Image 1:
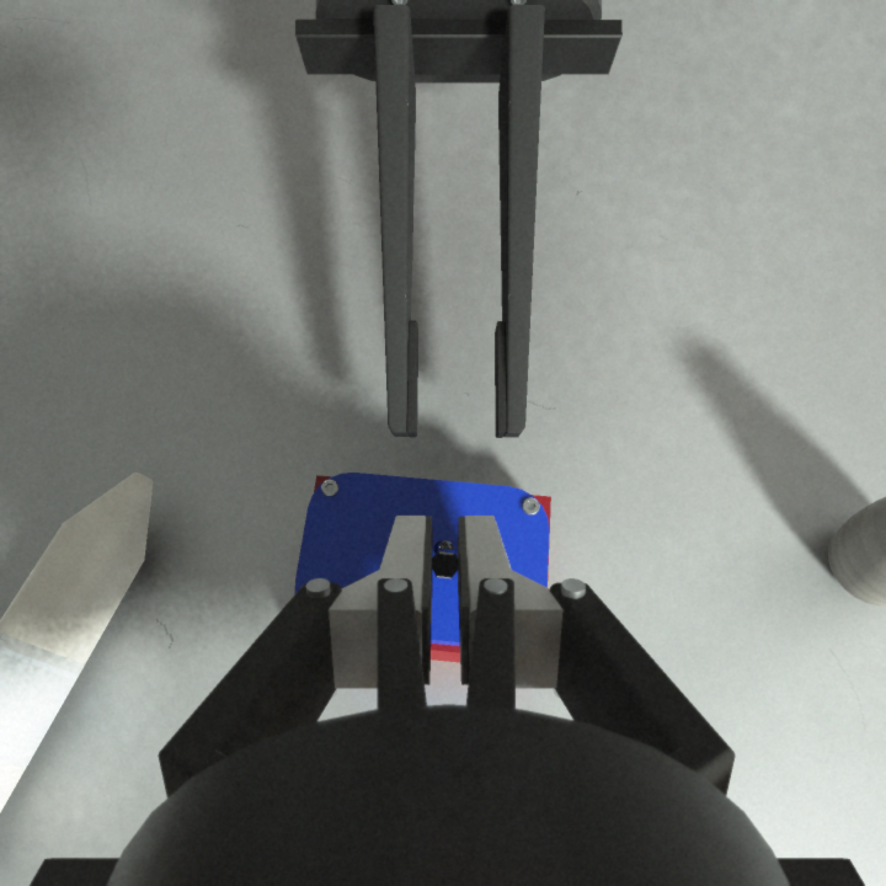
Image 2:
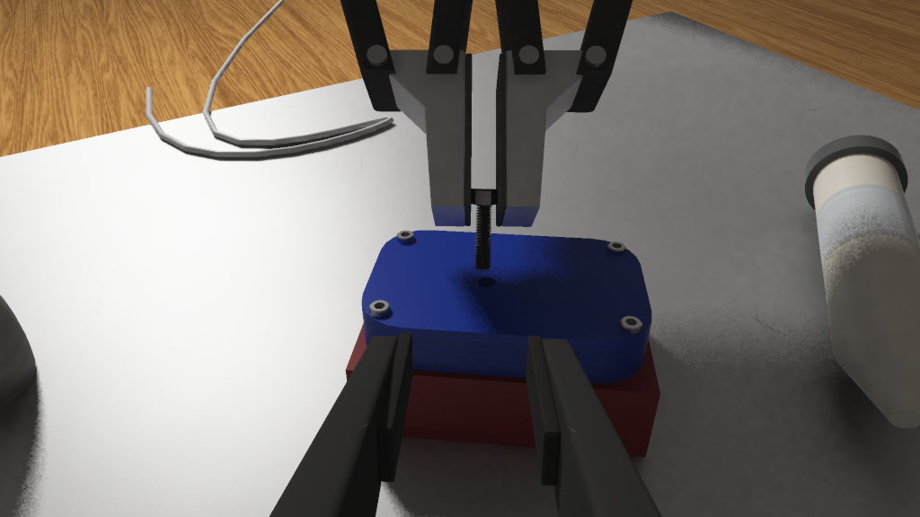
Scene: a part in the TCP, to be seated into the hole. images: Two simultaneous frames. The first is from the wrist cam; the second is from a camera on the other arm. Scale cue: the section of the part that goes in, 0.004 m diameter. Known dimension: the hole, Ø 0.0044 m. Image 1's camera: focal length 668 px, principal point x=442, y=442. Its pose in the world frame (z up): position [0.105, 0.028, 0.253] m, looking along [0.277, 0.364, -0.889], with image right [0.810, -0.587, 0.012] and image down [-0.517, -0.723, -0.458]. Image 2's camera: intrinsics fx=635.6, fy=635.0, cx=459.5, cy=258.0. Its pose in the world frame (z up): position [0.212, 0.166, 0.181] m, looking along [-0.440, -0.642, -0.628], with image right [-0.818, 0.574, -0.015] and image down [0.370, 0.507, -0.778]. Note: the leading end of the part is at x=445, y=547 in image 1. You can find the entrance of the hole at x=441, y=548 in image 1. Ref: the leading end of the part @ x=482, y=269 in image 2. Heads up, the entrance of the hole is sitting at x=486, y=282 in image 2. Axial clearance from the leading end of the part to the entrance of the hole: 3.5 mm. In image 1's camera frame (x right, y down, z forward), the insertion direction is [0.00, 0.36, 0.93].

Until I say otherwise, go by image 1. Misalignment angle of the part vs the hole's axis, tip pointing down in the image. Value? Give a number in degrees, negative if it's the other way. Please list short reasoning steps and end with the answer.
Tip at x=445, y=547
10 mm back along its center line: x=445, y=556
If it were straight, that would be at x=445, y=539
The difference has a component of 16.2 px down in the image
At about 3.93 px/mm, that's 16.2 / 3.93 = 4.1 mm
Its tail end leans asin(4.1 / 10) = 24° that way, so its tip points up in the image
=> -24
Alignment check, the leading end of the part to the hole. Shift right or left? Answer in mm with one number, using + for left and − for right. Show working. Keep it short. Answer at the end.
Tip at x=445, y=547, hole at x=441, y=548
Gap along the axis ≈ 3.5 mm
Pushed straight in, it lands at x=445, y=550
Its miss has a component of 3.8 px right
Scale that way ≈ 3.68 px/mm
Offset = 3.8 / 3.68 = 1.0 mm
=> 1.0
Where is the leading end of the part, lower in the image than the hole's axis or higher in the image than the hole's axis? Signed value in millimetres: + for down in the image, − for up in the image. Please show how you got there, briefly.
Tip at x=445, y=547, hole at x=441, y=548
Gap along the axis ≈ 3.5 mm
Pushed straight in, it lands at x=445, y=550
Its miss has a component of 1.8 px down in the image
Scale that way ≈ 3.65 px/mm
Offset = 1.8 / 3.65 = 0.5 mm
=> 0.5
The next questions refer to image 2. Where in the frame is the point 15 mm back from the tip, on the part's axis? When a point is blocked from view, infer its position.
x=484, y=206
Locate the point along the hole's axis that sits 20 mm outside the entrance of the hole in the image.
x=488, y=209
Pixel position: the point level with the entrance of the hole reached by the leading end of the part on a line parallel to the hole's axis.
x=482, y=281
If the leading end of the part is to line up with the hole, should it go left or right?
right
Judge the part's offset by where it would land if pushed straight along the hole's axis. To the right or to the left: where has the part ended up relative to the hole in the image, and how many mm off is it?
To the left, 1.1 mm
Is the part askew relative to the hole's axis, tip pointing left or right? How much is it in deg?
0°
